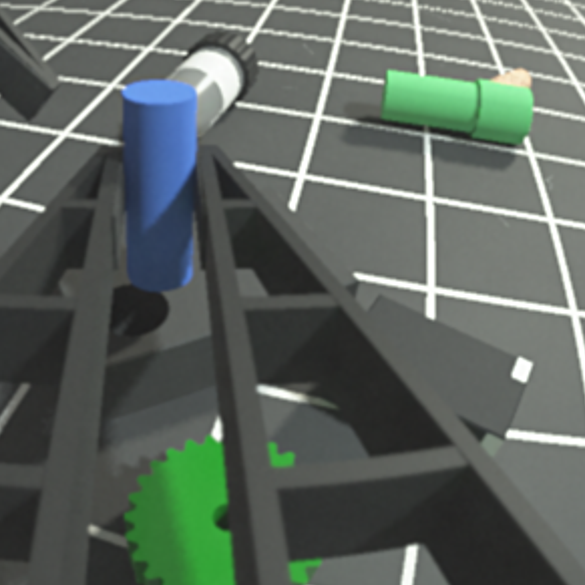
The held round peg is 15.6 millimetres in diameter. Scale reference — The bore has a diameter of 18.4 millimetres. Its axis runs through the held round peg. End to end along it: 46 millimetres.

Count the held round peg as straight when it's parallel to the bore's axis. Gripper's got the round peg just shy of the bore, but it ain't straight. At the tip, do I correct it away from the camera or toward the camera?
Away
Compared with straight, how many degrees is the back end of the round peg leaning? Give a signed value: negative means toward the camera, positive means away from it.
+8°
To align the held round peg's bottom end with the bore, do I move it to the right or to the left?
left
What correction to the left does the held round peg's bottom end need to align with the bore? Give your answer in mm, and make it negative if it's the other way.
+6.9
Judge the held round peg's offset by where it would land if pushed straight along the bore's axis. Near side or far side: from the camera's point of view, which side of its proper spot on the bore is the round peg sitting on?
Far side
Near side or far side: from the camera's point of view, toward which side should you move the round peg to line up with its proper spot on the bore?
Near side
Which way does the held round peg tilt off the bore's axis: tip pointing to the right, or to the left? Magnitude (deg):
1 degree left
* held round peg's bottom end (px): (159, 272)
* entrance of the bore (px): (132, 308)
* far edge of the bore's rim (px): (132, 283)
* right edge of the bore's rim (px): (169, 307)
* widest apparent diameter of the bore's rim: 73 px
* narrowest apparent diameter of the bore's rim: 52 px
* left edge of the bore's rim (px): (96, 310)
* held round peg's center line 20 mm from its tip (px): (159, 199)
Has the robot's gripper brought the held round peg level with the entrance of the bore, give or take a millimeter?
no
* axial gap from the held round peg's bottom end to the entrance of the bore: 10.2 mm
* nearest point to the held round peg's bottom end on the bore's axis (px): (131, 279)
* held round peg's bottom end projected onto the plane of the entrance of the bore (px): (160, 302)
